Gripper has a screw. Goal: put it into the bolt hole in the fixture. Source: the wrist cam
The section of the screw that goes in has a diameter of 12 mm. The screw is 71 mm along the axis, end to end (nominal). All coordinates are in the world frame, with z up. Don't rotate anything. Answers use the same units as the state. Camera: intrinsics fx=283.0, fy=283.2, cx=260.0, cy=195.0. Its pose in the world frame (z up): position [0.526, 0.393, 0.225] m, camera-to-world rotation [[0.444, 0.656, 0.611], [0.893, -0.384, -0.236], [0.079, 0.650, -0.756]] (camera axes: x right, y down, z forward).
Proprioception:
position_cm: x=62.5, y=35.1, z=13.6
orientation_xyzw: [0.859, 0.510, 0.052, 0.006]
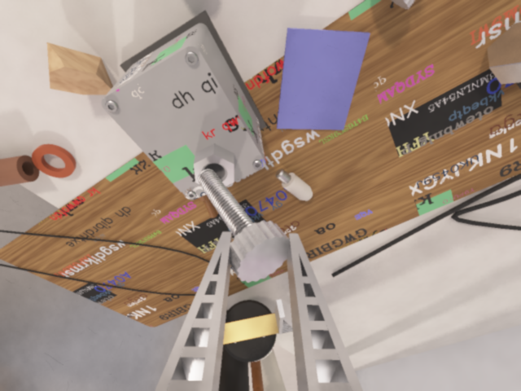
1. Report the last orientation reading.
[0.859, 0.510, 0.052, 0.006]
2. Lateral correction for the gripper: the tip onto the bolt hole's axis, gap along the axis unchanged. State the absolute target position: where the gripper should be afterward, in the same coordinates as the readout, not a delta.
x=62.8, y=35.5, z=13.6
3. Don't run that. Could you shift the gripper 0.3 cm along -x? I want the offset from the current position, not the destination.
x=-0.3, y=0.0, z=0.0
